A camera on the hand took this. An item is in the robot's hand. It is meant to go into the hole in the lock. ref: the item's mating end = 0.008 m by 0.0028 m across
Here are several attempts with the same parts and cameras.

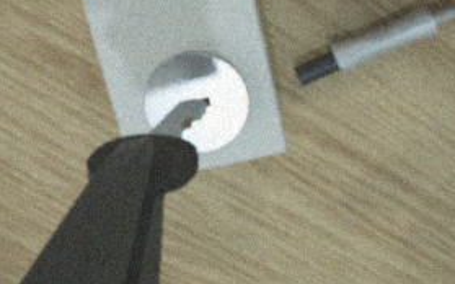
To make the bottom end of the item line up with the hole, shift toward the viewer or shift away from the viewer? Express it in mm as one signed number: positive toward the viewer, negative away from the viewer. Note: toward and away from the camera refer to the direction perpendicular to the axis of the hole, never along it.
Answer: -4.9

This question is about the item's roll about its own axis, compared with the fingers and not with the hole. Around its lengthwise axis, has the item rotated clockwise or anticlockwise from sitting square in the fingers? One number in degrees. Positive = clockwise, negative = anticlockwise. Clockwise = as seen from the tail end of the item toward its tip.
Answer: 11

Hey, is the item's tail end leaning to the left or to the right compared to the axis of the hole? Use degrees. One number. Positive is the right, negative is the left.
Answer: -16
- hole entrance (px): (196, 104)
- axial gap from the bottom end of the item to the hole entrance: 12.9 mm

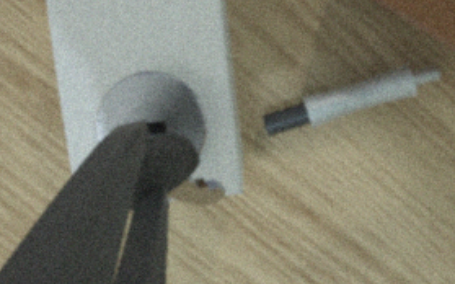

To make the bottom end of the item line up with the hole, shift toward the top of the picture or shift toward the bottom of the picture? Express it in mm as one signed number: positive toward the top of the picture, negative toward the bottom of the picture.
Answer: 17.8

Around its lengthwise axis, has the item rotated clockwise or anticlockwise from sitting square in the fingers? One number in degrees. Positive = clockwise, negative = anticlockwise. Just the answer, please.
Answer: -32

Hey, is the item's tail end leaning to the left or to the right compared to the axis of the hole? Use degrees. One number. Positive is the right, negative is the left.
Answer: -23
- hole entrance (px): (150, 128)

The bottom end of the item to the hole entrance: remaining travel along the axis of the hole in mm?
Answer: Can't tell exactly when looking along the axis: about 0 to 6 mm. A look from the side would settle it.

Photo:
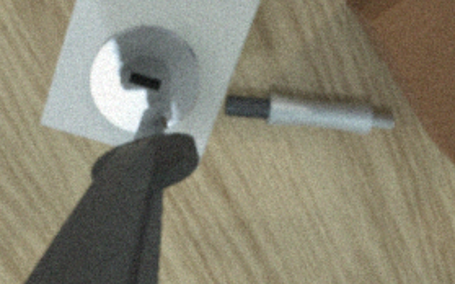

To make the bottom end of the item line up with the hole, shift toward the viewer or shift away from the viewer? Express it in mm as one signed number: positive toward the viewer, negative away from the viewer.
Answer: 6.6

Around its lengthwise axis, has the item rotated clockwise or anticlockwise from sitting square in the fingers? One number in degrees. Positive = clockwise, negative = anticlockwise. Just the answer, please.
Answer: 0

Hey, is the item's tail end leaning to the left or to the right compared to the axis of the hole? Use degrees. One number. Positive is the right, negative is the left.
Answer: -6
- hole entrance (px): (145, 81)
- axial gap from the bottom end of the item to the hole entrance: 2.1 mm
